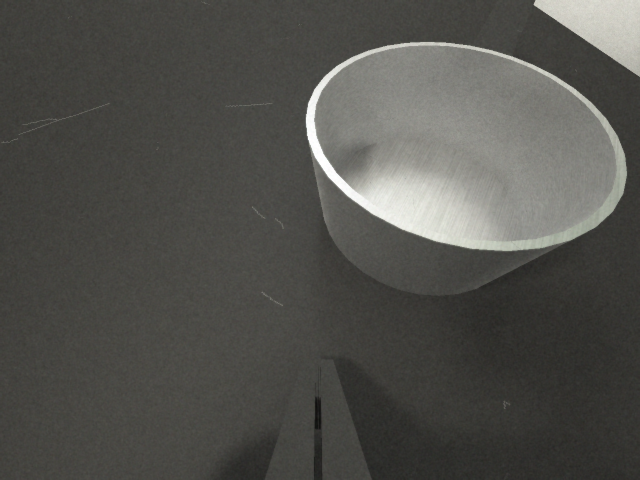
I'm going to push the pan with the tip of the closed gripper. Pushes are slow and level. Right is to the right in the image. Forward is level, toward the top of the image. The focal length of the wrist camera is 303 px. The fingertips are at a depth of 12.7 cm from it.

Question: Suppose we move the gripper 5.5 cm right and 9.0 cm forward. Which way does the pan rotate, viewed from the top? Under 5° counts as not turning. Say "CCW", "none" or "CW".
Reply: none

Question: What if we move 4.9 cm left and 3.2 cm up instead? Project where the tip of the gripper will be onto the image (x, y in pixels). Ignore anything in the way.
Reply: (166, 357)

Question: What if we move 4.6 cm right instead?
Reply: (428, 372)
